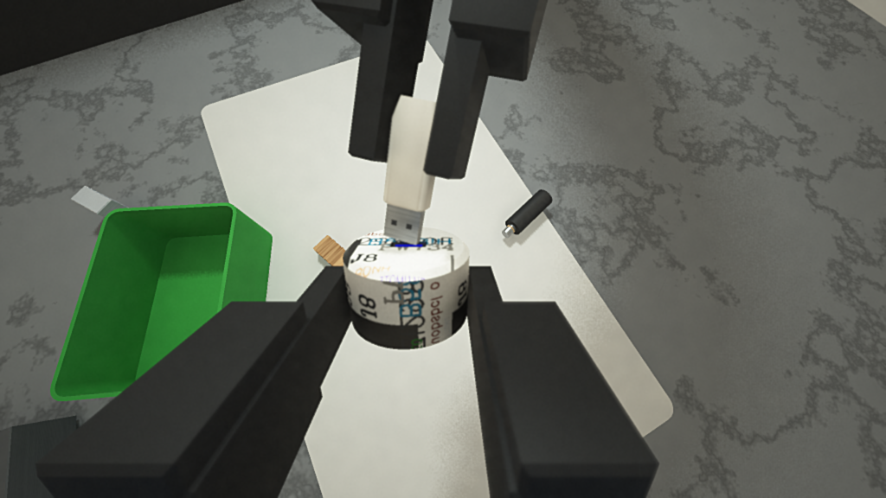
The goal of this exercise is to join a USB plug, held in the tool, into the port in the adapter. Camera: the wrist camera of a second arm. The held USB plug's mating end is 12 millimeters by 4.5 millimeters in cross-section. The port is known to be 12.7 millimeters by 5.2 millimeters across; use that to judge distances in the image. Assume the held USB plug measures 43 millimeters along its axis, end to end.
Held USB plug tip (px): (401, 238)
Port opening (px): (408, 244)
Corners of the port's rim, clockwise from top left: (391, 241), (426, 241), (426, 247), (389, 247)
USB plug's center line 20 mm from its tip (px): (410, 180)
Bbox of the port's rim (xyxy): [389, 241, 426, 247]
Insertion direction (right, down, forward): [0.00, 0.92, 0.40]
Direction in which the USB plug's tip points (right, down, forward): [-0.18, 0.90, 0.39]
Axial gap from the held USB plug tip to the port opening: 0.0030 m
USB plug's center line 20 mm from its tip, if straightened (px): (398, 179)
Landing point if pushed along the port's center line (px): (402, 246)
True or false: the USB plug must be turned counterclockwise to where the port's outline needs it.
True
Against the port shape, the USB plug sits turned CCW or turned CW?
CW
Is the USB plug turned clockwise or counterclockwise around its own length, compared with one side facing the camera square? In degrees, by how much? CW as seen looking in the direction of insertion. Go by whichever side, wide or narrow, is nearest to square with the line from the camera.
Clockwise, 20°
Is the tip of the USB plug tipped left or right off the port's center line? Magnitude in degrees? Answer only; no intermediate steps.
Left, 11°
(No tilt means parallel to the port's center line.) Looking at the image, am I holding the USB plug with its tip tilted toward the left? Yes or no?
Yes
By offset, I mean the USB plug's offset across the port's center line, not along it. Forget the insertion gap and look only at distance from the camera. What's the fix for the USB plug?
Move it away from the camera.
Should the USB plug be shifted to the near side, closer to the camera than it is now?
No
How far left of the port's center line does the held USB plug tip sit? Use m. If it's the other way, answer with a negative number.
0.0022
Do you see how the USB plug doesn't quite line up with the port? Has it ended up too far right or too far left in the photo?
It's ended up too far left.
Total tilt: 11°
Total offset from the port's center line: 0.0028 m
